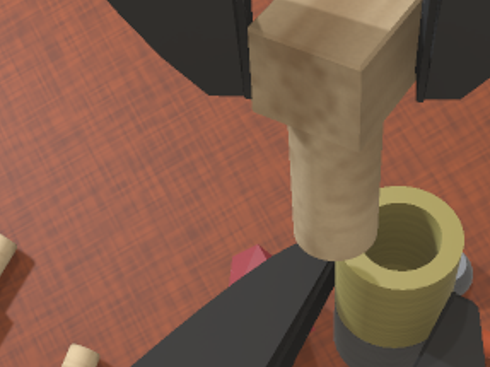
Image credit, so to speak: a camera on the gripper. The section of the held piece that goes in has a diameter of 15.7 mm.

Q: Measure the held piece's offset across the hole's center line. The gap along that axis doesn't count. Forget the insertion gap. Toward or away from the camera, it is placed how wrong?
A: Too much toward the camera

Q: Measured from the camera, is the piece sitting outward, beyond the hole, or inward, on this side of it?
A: Inward

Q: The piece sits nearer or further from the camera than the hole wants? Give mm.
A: Nearer, 9.0 mm.

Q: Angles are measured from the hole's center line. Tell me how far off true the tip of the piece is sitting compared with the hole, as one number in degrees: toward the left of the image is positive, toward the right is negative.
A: -2°

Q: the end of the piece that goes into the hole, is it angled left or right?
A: right

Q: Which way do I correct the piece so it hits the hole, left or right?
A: right

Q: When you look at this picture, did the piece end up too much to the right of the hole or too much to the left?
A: left

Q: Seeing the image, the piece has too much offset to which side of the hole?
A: The left

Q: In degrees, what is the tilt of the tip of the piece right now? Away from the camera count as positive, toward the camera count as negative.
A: -6°

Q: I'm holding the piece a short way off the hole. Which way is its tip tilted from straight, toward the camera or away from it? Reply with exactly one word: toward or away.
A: toward

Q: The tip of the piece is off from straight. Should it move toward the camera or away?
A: away
